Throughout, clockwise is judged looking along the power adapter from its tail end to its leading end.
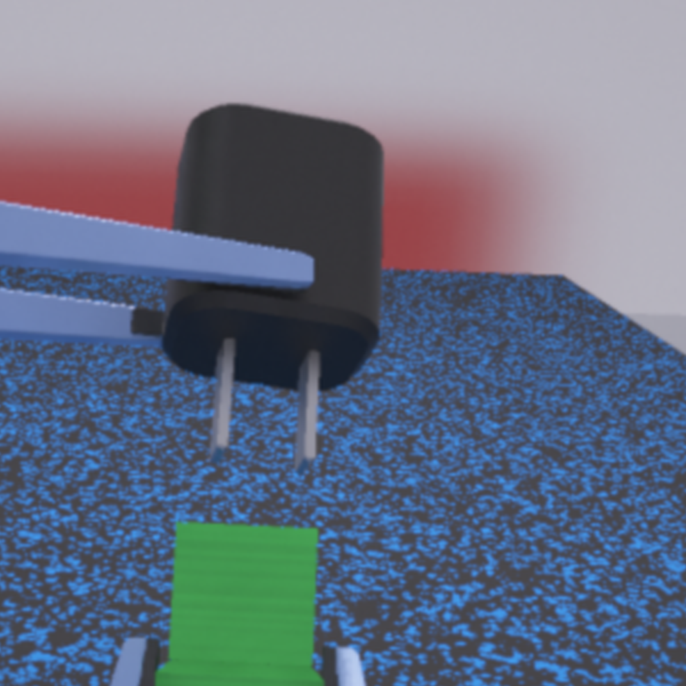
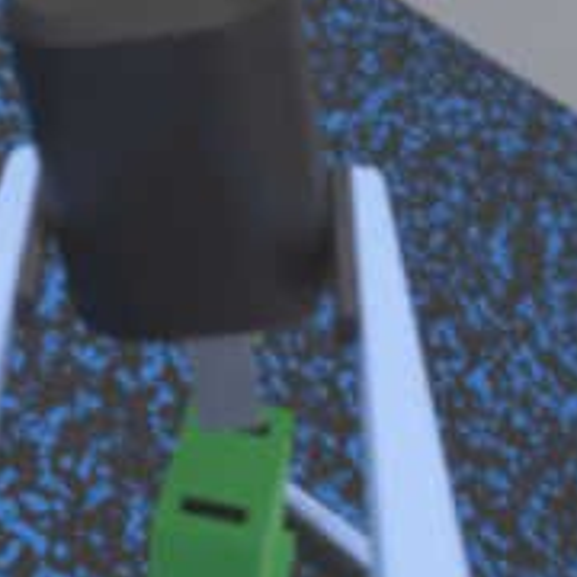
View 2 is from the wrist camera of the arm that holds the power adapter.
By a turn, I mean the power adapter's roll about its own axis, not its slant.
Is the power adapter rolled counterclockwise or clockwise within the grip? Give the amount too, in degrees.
0.3° clockwise
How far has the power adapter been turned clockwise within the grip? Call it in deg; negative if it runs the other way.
0.3
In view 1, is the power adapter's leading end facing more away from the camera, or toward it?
toward
